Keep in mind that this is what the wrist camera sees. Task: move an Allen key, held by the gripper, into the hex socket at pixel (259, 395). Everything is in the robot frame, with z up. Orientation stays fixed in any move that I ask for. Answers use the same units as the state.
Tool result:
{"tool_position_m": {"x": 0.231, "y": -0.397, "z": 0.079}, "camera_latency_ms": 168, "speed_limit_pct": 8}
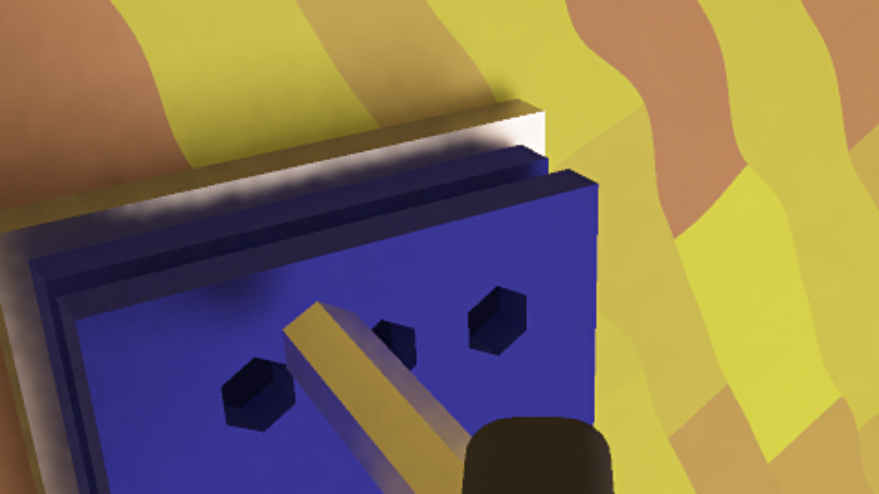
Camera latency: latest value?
168 ms
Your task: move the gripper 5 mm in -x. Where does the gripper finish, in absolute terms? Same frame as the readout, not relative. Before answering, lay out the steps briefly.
Now at {"x": 0.231, "y": -0.397, "z": 0.079}
Move by {"x": -0.005, "y": 0.000, "z": 0.000}
x: 0.231 - 0.005 = 0.226
y: -0.397 + 0.000 = -0.397
z: 0.079 + 0.000 = 0.079
So: {"x": 0.226, "y": -0.397, "z": 0.079}
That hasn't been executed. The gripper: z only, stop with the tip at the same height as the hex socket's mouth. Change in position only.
{"x": 0.000, "y": 0.000, "z": -0.010}
